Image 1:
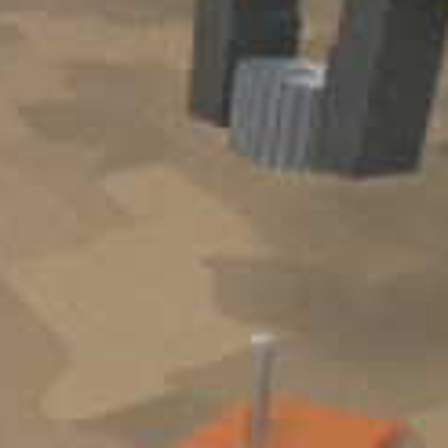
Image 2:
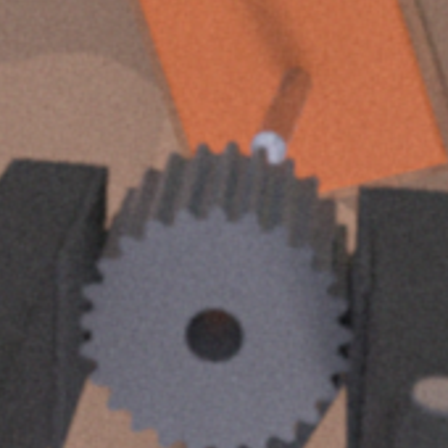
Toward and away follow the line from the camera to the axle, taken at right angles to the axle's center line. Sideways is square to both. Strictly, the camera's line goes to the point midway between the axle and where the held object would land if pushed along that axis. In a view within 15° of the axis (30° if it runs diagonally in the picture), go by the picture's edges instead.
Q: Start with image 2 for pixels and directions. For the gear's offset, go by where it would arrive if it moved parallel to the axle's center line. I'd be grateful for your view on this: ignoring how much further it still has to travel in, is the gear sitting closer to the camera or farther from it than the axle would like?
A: closer
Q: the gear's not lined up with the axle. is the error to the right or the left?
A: to the right
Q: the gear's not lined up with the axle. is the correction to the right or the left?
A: to the left
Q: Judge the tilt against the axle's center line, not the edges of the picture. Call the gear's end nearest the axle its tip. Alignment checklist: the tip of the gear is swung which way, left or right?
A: left
